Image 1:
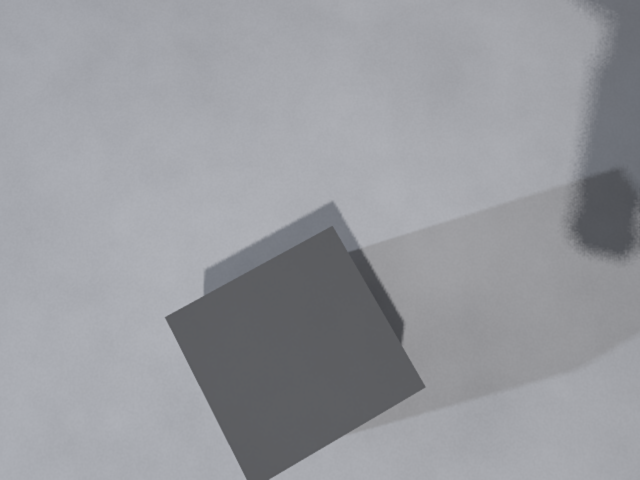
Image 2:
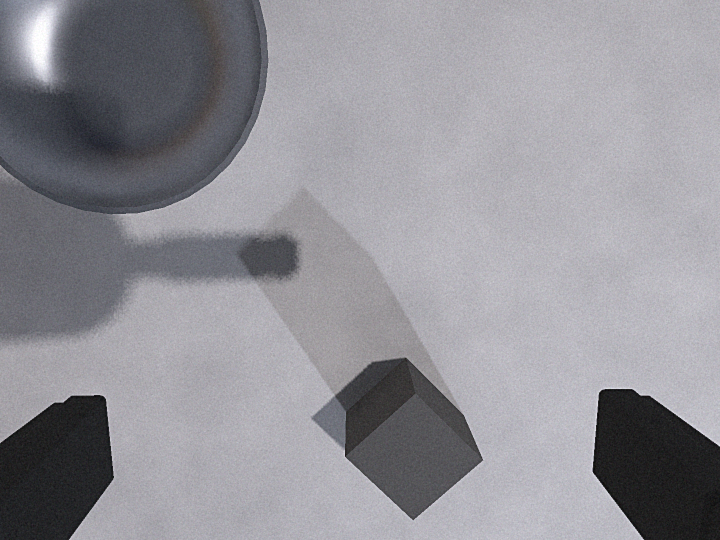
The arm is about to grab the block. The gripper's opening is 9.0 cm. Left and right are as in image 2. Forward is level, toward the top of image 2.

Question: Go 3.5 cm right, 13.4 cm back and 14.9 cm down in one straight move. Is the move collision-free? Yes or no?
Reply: Yes
